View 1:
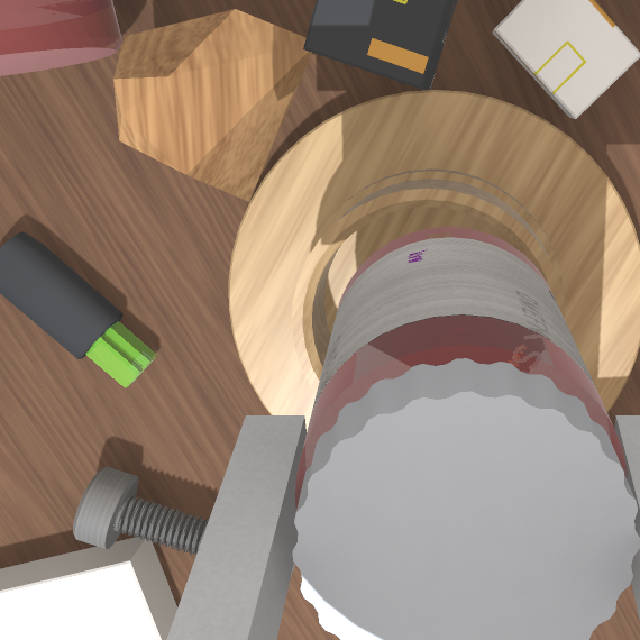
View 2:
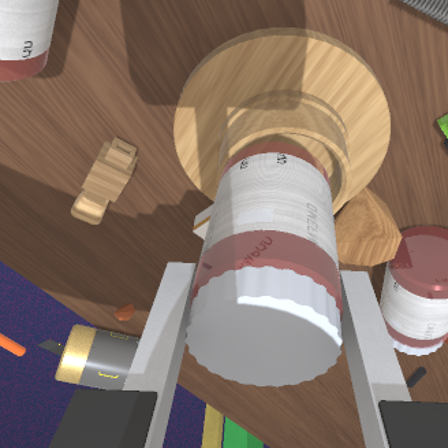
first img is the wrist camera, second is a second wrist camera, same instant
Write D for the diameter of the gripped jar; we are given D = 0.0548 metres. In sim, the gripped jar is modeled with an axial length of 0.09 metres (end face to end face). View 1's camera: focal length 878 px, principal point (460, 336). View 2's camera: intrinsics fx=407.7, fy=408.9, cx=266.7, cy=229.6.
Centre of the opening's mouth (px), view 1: (428, 326)
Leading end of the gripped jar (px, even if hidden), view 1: (447, 333)
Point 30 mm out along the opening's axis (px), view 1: (423, 362)
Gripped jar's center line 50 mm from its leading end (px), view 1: (456, 426)
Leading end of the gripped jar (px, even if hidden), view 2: (274, 189)
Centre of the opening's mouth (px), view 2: (284, 186)
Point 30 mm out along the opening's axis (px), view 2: (285, 228)
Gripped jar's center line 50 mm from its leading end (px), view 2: (269, 260)
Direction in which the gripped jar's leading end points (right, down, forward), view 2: [0.06, -0.65, 0.75]
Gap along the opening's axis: 3.8 mm
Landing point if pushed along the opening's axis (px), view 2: (274, 184)
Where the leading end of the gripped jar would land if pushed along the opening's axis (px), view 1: (447, 329)
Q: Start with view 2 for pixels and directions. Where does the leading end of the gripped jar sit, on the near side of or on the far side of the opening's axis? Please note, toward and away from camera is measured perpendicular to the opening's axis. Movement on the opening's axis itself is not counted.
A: Near side
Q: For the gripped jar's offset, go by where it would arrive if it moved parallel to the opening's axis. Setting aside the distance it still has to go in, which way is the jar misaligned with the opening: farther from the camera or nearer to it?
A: Nearer
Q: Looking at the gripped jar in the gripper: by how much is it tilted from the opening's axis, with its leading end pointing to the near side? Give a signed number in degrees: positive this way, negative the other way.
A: -6
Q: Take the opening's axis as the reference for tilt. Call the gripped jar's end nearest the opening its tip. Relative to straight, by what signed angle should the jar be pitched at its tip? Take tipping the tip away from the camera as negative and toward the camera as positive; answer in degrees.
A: +6°
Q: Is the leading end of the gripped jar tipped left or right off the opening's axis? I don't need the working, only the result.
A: Right
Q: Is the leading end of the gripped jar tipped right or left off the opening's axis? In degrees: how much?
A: Right, 3°
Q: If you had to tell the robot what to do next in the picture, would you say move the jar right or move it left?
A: I'd say move it right.
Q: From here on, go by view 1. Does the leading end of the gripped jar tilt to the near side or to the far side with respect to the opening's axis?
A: Near side
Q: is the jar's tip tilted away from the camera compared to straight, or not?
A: no
